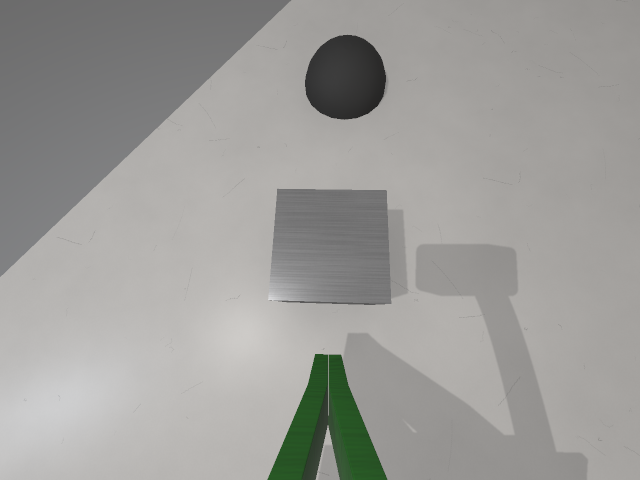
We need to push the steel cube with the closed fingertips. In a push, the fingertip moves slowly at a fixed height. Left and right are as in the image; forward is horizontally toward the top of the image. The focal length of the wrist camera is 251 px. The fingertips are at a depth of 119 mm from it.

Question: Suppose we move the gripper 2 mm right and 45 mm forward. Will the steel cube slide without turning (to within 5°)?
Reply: Yes.

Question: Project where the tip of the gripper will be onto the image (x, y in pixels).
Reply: (331, 278)

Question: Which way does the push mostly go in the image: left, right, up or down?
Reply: up

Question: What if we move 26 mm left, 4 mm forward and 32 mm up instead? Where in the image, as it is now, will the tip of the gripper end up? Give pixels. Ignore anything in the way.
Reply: (255, 384)

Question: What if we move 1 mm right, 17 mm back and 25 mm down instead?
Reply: (329, 395)

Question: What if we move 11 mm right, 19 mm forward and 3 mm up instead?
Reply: (351, 330)

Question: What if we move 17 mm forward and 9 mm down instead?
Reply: (327, 332)

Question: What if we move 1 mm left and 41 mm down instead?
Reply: (326, 357)

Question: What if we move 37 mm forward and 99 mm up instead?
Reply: (325, 254)
